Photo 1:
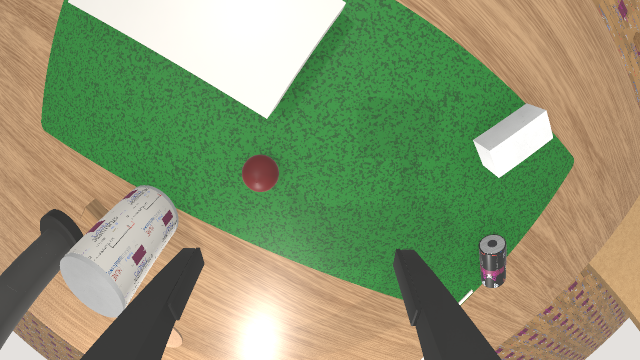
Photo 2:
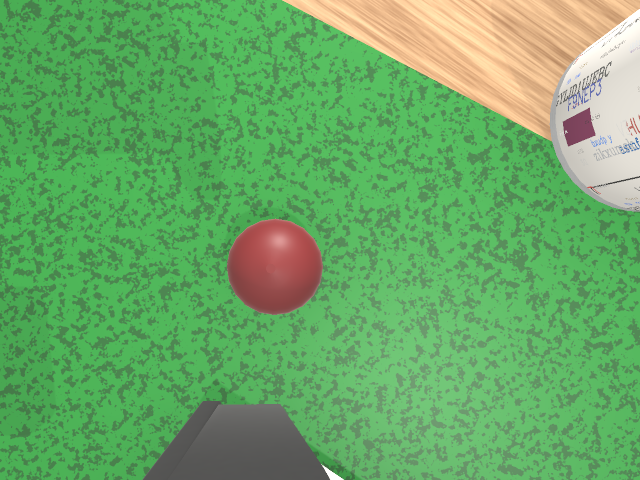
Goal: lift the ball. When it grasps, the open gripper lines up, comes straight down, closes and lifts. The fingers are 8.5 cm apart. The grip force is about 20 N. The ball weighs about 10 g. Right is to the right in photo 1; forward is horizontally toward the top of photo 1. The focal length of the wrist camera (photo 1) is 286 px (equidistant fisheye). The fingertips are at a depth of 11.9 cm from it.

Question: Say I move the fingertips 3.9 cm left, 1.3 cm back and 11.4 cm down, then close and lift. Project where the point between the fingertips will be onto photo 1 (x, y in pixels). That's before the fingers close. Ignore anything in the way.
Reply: (258, 177)

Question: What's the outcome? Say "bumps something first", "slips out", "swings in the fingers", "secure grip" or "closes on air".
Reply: slips out

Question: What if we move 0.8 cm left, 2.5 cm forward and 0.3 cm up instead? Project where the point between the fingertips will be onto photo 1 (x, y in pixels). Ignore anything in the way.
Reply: (271, 213)

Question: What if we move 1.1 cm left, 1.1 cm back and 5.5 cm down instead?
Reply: (284, 214)

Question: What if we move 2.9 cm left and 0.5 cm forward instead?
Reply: (227, 247)

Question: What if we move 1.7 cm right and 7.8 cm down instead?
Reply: (329, 181)

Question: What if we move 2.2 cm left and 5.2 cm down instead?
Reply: (264, 200)

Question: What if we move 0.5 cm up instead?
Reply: (295, 266)

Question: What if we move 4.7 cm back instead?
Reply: (300, 324)

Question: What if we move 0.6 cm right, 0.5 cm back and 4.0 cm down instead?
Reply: (312, 218)
